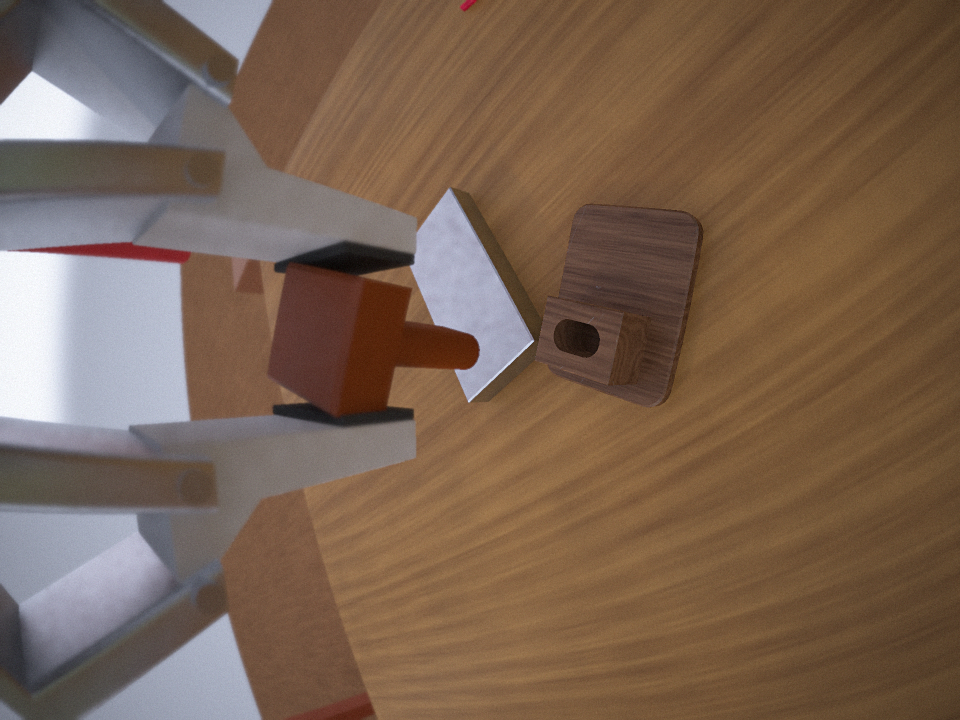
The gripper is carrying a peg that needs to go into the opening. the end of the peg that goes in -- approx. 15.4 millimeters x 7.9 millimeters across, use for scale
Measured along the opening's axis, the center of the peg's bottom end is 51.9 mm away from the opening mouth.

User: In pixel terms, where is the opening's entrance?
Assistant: [575, 338]

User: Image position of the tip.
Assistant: [452, 347]

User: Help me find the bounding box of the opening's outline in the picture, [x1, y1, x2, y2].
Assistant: [553, 319, 599, 357]

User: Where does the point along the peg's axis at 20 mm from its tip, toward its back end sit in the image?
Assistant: [387, 341]

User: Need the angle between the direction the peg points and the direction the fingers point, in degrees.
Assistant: 4

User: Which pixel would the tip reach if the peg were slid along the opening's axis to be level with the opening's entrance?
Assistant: [588, 354]

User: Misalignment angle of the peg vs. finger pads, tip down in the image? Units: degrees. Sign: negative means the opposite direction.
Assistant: +2

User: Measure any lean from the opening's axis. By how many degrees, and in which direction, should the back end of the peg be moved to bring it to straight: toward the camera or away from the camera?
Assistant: 11°, away from the camera

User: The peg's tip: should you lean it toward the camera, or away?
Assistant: toward

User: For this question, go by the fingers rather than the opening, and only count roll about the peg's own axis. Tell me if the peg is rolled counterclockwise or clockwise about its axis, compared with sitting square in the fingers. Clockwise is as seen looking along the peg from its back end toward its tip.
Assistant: Clockwise

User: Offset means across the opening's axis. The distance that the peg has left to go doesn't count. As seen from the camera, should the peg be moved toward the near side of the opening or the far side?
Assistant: far

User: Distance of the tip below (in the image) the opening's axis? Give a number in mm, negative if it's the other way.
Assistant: +4.5

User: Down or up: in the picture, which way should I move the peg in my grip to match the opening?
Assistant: up

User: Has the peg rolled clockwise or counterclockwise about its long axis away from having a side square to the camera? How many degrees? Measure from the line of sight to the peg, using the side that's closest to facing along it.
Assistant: 9° clockwise

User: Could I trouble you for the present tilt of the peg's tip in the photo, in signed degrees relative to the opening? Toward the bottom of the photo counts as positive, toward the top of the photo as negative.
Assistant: +2°

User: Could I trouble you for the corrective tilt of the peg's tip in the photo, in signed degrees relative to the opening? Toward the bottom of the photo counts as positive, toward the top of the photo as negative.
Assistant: -2°
